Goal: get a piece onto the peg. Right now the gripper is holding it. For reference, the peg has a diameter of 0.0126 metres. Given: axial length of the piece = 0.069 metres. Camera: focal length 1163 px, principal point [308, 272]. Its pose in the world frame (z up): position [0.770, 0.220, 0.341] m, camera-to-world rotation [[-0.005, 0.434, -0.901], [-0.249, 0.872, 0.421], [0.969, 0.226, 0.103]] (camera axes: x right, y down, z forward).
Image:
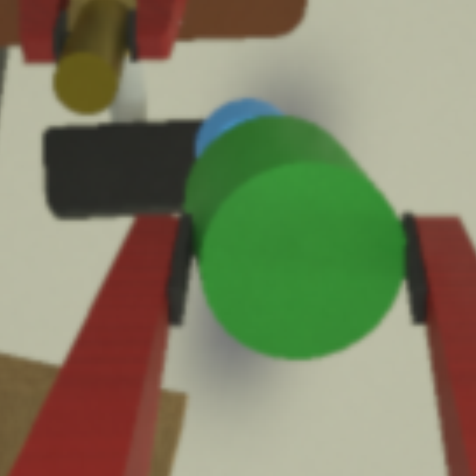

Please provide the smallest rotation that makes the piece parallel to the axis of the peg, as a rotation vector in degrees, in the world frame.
[-1, 4, 8]

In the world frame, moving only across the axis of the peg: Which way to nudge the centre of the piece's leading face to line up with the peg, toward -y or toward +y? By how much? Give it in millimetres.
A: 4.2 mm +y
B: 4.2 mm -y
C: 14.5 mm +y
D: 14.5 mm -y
B

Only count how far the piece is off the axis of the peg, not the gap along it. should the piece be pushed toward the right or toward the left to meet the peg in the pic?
toward the left

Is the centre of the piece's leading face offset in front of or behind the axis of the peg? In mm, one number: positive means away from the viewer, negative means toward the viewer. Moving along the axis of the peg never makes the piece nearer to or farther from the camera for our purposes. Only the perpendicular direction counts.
7.0

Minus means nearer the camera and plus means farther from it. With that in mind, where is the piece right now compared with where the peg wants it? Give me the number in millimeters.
+7.0 mm

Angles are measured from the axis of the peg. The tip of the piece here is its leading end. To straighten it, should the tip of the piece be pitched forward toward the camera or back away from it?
The tip should be pitched forward toward the camera.

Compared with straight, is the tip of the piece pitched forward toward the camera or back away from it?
The tip is pitched back away from the camera.

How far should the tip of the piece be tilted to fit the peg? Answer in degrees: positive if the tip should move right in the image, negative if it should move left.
+4°

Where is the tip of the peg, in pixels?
[85, 84]

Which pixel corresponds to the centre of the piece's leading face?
[246, 148]

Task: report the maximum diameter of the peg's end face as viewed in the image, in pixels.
67 px

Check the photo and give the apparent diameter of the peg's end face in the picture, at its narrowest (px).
62 px

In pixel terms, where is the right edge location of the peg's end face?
[118, 88]

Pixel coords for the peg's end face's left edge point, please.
[51, 80]

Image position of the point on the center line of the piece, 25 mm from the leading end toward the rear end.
[263, 181]

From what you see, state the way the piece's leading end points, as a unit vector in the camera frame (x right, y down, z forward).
[-0.17, -0.33, 0.93]

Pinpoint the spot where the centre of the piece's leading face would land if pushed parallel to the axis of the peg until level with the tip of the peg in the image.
[246, 140]
